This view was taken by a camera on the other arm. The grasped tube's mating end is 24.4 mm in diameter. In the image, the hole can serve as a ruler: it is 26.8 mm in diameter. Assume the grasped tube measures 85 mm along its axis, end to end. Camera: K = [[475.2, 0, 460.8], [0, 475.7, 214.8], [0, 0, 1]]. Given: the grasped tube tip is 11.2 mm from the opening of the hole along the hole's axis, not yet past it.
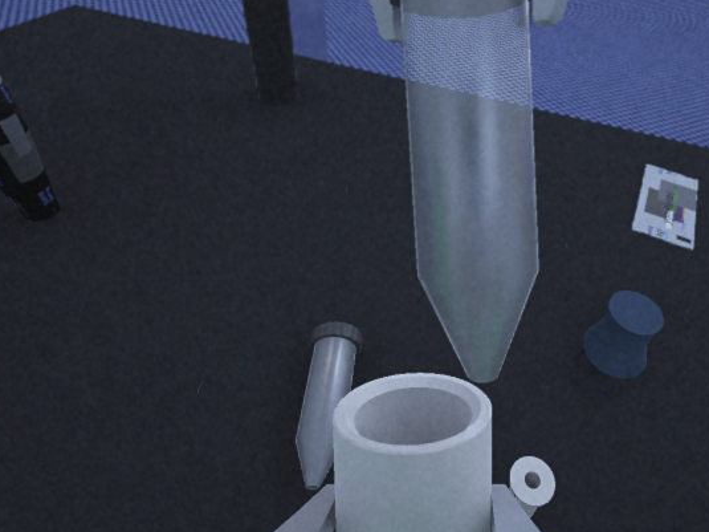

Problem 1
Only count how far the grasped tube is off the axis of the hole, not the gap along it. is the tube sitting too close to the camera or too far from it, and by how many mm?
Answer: too close to the camera, 9.7 mm
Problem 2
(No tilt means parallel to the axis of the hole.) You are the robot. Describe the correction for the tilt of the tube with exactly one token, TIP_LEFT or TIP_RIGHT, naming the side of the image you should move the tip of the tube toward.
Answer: TIP_LEFT
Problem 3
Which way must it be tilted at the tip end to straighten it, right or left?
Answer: left
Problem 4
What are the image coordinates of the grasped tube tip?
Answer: [483, 376]
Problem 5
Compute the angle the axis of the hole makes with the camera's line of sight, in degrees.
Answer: 62.5
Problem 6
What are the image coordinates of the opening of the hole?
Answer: [413, 406]
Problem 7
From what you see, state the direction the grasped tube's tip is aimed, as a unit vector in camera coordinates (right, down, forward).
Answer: [0.05, 1.00, 0.08]
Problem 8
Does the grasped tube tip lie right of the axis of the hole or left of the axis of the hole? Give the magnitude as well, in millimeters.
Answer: 15.1 mm right
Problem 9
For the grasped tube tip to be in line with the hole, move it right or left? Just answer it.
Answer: Left
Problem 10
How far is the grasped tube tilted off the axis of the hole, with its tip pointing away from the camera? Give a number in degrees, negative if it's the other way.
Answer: -1.4
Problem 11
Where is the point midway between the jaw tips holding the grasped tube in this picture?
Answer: [465, 33]
